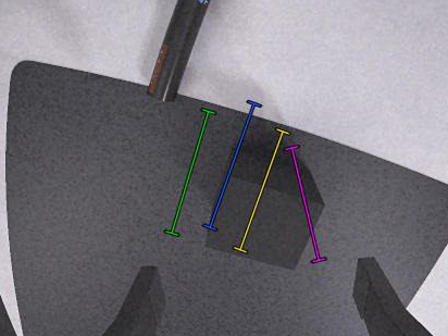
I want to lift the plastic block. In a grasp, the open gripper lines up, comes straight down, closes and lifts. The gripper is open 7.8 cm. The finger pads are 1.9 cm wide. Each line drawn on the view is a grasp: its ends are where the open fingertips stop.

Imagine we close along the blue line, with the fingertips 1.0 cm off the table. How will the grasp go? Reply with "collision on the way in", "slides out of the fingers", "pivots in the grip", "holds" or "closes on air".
holds
